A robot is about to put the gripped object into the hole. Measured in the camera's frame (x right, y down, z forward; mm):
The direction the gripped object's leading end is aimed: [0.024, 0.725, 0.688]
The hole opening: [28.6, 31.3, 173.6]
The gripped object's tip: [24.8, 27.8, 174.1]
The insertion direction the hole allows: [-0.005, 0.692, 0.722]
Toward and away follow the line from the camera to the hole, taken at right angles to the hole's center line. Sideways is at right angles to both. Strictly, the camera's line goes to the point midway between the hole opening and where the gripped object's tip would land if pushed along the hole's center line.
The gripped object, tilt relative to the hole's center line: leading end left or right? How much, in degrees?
right, 2.3°

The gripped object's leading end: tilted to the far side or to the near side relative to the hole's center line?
near side

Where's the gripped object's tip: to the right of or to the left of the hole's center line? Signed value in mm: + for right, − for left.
-4.4
